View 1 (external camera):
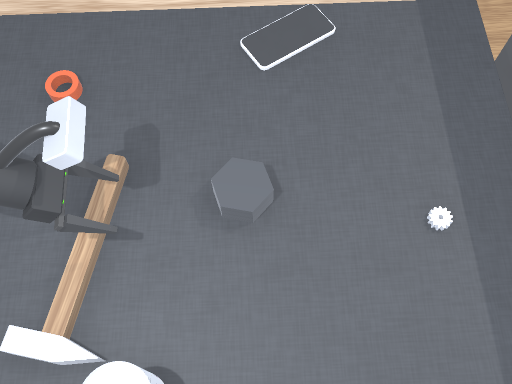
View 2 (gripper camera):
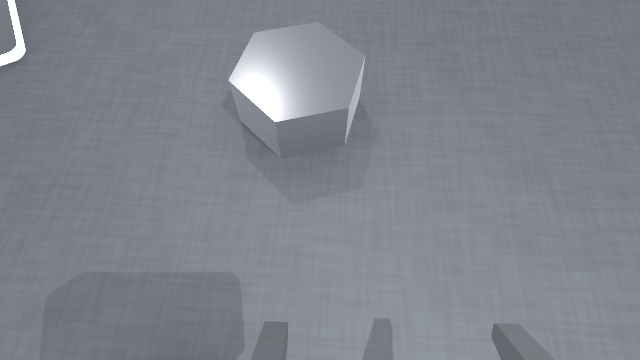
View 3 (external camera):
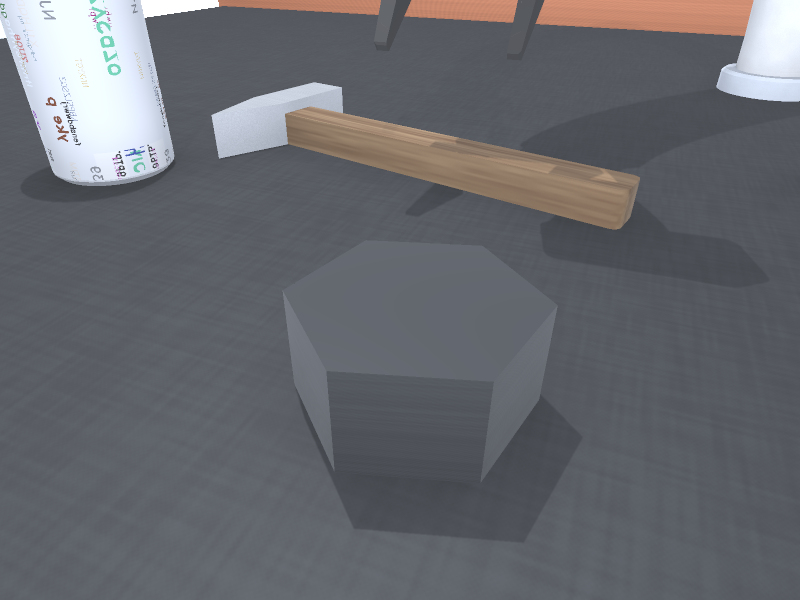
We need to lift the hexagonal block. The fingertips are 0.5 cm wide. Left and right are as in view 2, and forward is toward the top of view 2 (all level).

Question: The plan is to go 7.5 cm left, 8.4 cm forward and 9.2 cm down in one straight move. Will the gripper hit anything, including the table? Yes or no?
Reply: Yes
